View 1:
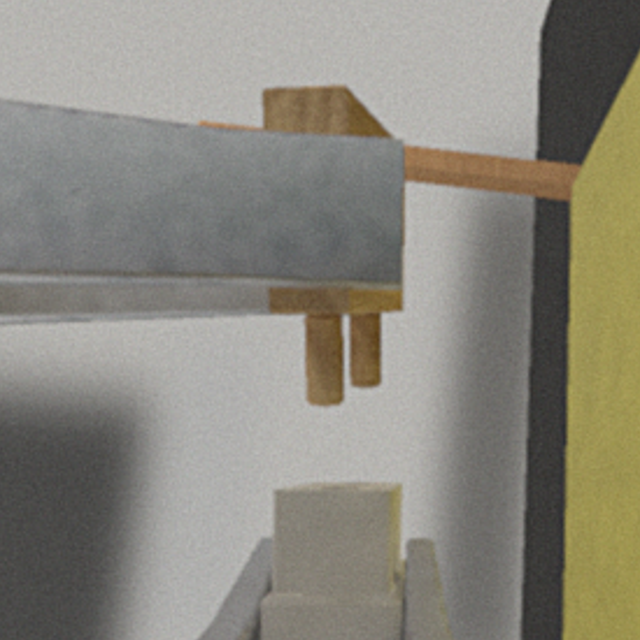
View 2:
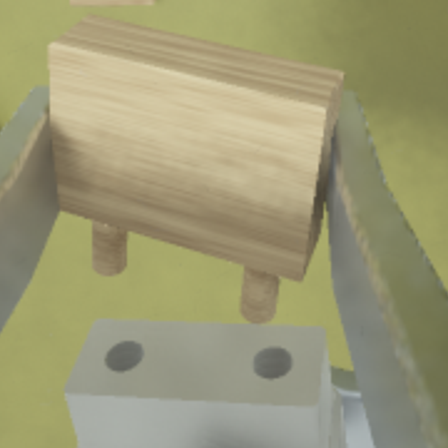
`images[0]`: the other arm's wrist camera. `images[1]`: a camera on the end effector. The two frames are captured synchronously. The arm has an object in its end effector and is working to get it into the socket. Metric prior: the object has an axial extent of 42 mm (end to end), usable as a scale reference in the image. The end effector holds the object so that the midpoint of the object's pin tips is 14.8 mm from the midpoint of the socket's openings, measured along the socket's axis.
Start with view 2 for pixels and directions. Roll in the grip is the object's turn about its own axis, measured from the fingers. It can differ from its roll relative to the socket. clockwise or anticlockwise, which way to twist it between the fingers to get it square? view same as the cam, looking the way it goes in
anticlockwise
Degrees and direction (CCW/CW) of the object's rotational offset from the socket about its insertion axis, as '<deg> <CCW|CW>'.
8.7 CW
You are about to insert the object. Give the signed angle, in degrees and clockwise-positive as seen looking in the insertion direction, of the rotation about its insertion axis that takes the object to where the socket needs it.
-8.7°
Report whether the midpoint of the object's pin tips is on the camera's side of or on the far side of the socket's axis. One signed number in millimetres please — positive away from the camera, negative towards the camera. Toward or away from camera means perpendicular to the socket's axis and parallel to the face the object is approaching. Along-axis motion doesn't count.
0
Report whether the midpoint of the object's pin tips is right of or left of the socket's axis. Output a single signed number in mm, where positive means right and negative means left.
0
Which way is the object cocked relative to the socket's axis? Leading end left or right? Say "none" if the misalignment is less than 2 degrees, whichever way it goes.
left
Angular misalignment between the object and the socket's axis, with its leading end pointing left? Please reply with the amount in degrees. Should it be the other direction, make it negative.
11.1
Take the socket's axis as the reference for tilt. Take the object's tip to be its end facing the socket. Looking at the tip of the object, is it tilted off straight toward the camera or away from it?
Away
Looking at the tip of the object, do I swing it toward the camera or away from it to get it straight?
Toward
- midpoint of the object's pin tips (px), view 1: (347, 394)
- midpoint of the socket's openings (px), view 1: (347, 485)
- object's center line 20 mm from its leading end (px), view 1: (346, 268)
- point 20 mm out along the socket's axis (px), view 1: (348, 362)
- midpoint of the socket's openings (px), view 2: (197, 359)
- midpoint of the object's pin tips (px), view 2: (181, 289)
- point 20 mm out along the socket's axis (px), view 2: (178, 262)
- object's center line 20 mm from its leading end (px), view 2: (188, 185)
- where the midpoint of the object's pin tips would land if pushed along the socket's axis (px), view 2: (195, 360)
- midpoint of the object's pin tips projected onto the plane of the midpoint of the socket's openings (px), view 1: (346, 485)
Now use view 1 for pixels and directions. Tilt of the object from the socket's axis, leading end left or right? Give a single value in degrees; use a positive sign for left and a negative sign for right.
-1.0
